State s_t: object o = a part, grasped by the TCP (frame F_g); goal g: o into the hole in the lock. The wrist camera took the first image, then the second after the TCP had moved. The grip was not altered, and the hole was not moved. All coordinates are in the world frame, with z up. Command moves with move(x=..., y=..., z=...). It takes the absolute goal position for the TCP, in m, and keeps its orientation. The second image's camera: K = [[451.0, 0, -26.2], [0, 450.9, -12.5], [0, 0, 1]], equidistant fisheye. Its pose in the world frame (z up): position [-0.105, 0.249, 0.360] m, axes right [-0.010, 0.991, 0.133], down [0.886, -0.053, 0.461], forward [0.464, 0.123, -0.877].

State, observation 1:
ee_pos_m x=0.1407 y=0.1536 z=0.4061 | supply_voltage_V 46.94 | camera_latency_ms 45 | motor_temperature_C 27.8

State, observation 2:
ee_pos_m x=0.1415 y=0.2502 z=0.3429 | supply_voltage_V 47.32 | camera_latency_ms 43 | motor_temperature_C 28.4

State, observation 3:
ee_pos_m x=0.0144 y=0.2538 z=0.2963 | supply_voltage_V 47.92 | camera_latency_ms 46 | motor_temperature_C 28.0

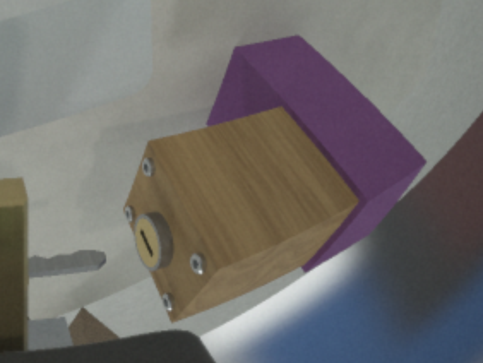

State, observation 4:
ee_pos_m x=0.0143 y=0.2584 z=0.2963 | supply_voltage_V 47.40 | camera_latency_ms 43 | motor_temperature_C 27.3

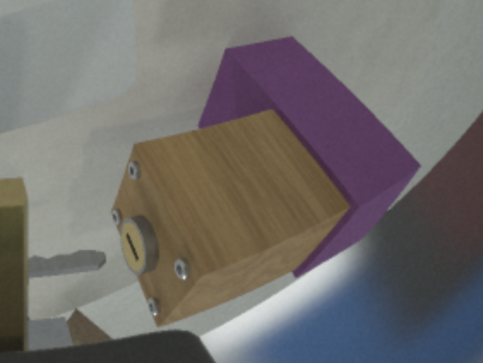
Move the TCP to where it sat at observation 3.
move(x=0.0144, y=0.2538, z=0.2963)
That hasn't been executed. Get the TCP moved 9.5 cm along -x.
move(x=-0.0807, y=0.2584, z=0.2963)
